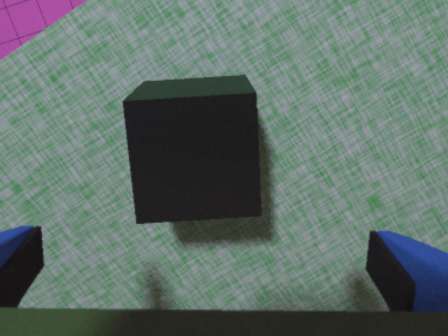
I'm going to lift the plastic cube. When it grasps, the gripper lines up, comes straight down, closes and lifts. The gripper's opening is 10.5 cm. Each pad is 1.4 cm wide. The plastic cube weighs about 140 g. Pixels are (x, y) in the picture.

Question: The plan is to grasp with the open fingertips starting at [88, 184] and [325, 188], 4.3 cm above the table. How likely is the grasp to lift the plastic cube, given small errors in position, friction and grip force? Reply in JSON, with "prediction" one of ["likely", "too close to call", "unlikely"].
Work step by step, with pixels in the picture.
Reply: Way in: clear.
The fingers overlap it by 1.0 cm from their tips.
Width at the pads: 5.4 cm
Once gripped, the pads press on it about 5° from head-on.
Weight: about 140 g
Center of mass: [196, 141], 1.6 cm horizontally from the middle of where it's gripped
The pads can hold that.
Answer: {"prediction": "likely"}
